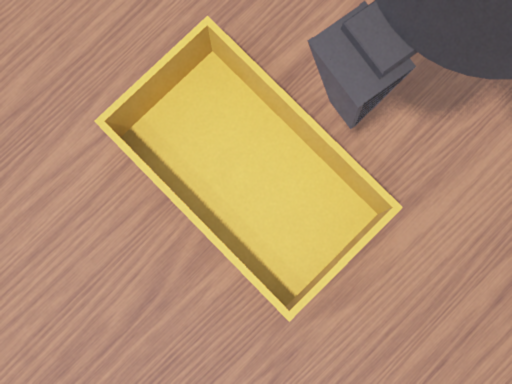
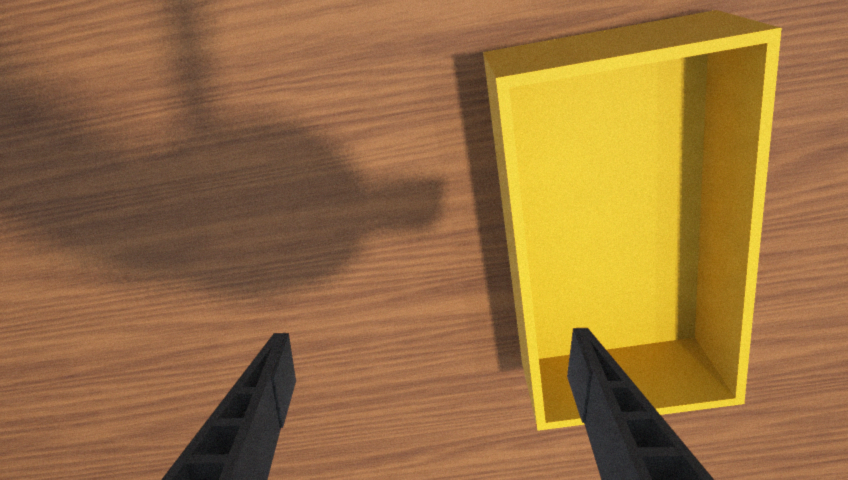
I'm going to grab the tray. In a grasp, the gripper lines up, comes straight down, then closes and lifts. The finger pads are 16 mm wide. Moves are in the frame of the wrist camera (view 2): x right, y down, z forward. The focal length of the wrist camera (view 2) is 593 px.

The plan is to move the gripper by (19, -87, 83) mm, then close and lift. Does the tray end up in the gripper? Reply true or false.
true

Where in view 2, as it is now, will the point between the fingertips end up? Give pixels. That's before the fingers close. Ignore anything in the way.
(474, 98)

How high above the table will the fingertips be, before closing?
9 mm
